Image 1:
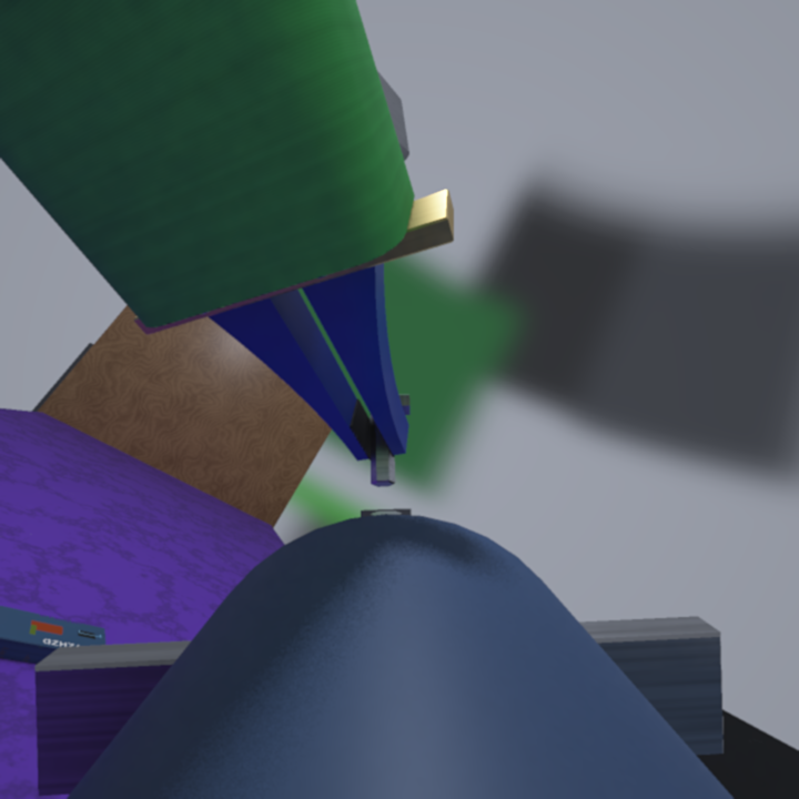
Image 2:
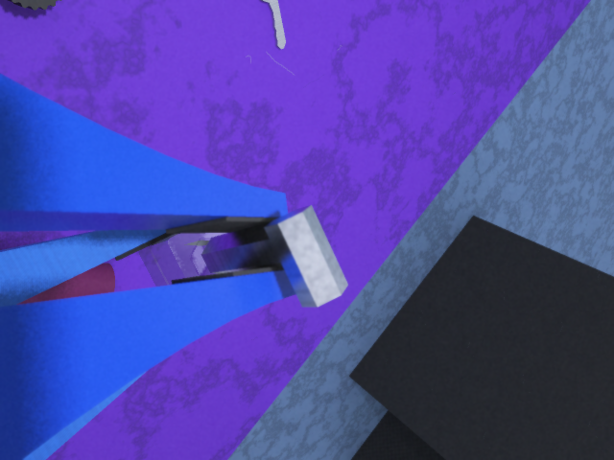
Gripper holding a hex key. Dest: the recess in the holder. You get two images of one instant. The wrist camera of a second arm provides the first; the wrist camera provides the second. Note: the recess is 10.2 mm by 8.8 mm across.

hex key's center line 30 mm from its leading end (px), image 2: (289, 241)
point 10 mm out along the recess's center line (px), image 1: (385, 486)
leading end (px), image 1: (383, 484)
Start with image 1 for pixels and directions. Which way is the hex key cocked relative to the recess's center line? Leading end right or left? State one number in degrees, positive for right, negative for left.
0
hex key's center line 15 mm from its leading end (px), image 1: (382, 446)
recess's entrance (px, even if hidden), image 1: (386, 513)
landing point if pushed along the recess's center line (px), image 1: (383, 512)
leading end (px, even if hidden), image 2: (219, 256)
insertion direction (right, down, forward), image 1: [0.04, 0.90, -0.43]
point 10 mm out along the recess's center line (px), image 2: (229, 254)
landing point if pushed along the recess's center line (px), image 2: (201, 259)
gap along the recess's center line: 0.0103 m
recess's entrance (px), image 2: (210, 258)
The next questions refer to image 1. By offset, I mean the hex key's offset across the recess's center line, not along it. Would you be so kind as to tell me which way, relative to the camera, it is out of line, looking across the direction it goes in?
Toward the camera
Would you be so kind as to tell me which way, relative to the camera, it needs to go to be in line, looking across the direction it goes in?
Away from the camera
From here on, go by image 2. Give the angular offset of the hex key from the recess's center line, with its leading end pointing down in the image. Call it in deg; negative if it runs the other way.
0
